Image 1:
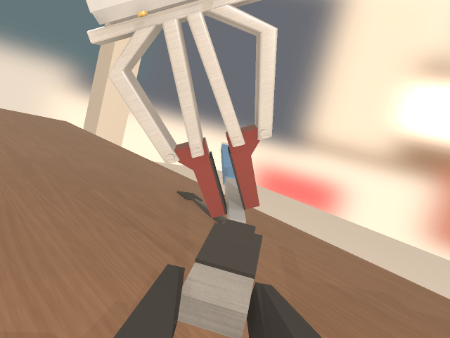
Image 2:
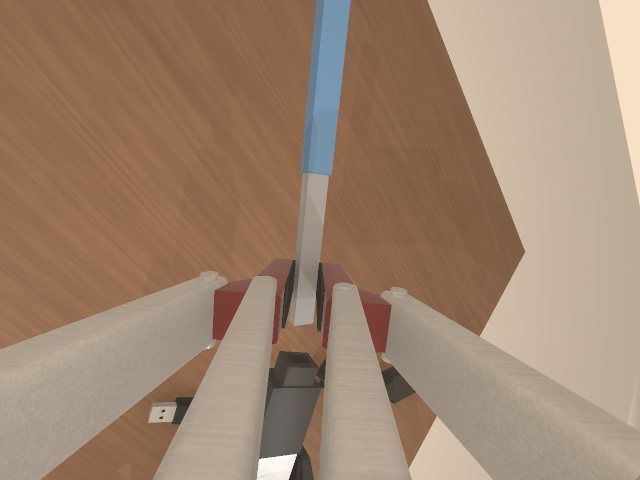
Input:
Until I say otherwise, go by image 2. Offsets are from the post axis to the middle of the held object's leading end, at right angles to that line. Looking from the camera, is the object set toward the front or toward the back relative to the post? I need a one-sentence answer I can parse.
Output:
It is set toward the front.
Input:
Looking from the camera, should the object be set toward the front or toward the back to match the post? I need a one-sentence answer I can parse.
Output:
It should be set toward the back.
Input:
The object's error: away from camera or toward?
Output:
Toward the camera.
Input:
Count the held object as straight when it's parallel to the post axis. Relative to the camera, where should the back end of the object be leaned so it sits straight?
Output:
Away from the camera
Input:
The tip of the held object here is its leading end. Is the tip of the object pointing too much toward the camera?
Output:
No
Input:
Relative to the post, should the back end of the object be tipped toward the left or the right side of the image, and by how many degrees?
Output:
Toward the right side, 12 degrees
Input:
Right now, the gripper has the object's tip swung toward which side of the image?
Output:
Right
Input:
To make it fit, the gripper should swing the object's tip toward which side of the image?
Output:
Left
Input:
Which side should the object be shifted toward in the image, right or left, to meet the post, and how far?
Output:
Left, 1 mm
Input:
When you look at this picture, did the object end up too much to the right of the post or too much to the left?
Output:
right
